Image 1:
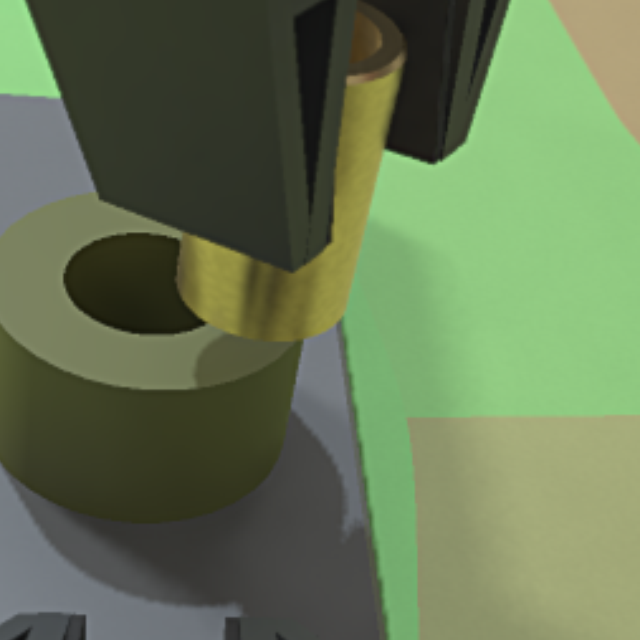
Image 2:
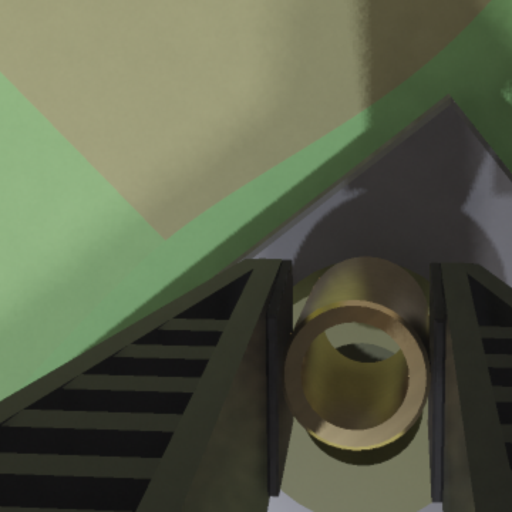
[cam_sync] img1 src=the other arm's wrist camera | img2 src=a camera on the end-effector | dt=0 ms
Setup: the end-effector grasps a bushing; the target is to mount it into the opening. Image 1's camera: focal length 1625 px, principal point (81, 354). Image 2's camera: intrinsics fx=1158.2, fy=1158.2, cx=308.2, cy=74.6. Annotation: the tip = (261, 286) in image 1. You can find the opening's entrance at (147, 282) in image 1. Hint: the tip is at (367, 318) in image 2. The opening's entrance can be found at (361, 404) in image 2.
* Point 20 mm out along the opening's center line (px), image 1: (170, 77)
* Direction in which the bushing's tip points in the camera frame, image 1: [-0.08, 0.76, 0.64]
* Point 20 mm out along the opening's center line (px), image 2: (353, 468)
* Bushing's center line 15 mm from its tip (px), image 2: (359, 353)
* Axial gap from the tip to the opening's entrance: 6.3 mm
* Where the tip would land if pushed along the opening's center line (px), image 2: (368, 305)
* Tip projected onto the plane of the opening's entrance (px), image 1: (251, 348)
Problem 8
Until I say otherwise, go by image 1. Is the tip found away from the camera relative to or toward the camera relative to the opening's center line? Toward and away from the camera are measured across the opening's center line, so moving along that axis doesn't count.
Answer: Toward
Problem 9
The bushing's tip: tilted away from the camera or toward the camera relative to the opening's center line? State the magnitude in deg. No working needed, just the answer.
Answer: 0 degrees
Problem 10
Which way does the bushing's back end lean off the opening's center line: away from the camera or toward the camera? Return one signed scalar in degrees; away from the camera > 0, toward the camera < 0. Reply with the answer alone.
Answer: 0
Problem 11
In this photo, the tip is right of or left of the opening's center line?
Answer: Right
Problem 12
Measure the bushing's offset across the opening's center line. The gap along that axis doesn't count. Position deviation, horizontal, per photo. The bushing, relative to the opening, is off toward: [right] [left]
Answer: Right
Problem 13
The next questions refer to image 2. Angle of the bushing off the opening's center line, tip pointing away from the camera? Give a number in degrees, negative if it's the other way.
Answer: 1
